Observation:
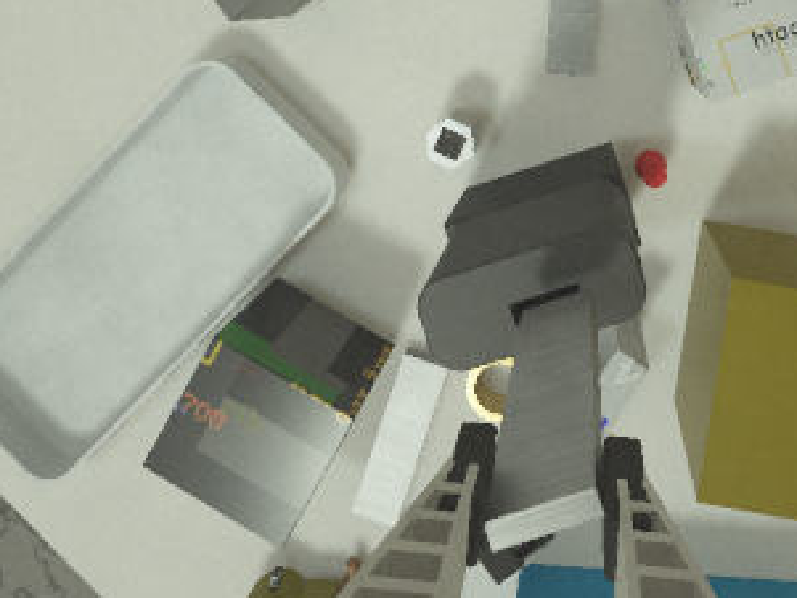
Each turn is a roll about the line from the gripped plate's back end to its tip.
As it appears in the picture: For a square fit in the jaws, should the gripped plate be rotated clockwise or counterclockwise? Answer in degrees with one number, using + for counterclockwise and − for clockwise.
-24
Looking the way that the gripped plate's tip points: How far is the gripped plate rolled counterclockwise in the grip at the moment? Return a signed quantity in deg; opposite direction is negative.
24
